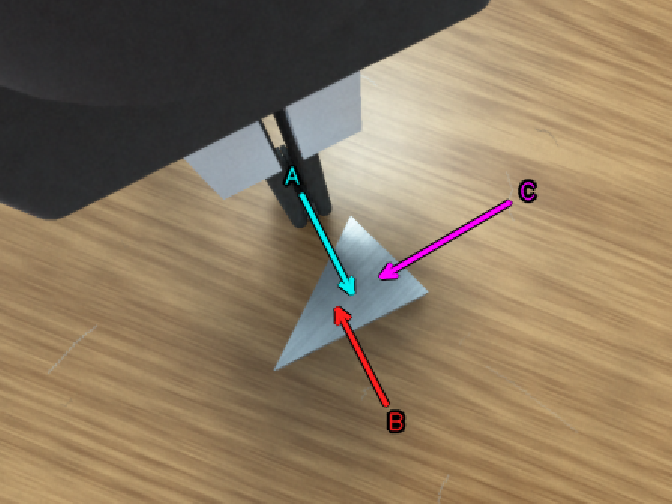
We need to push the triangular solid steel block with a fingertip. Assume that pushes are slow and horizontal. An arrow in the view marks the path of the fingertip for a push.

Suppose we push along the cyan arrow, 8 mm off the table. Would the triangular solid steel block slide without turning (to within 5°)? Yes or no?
No
